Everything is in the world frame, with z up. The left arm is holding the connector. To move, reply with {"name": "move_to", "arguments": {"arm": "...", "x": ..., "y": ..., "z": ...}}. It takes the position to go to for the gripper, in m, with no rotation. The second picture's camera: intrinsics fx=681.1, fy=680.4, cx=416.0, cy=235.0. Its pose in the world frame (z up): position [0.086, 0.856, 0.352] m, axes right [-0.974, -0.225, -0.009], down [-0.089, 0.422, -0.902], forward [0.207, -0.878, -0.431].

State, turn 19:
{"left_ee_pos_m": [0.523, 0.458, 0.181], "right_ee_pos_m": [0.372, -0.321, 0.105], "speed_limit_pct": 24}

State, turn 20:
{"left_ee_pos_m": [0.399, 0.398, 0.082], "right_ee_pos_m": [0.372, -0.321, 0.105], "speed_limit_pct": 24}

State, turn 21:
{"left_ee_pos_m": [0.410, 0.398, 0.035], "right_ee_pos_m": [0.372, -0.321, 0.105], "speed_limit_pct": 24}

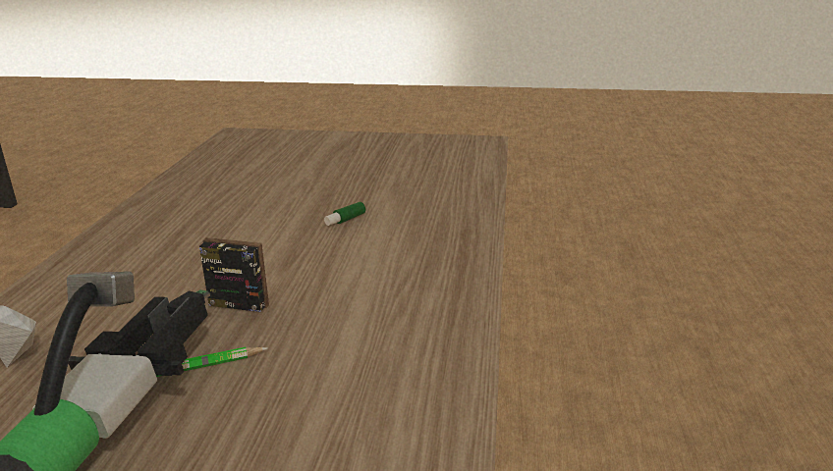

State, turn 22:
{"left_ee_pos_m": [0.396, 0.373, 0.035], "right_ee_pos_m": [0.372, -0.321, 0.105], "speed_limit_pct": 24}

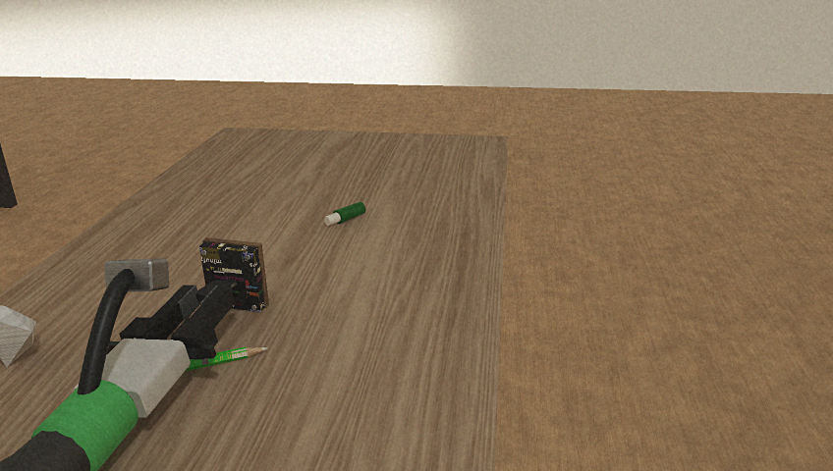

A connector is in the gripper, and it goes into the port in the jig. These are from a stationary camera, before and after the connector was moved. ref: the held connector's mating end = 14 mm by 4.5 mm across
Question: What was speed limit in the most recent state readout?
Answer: 24%
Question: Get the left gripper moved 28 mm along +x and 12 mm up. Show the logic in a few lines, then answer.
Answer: Now at [0.396, 0.373, 0.035]
Move by [0.028, 0.000, 0.012]
x: 0.396 + 0.028 = 0.424
y: 0.373 + 0.000 = 0.373
z: 0.035 + 0.012 = 0.047
Answer: {"name": "move_to", "arguments": {"arm": "left", "x": 0.424, "y": 0.373, "z": 0.047}}
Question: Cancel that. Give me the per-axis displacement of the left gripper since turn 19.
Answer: [-0.127, -0.085, -0.146]
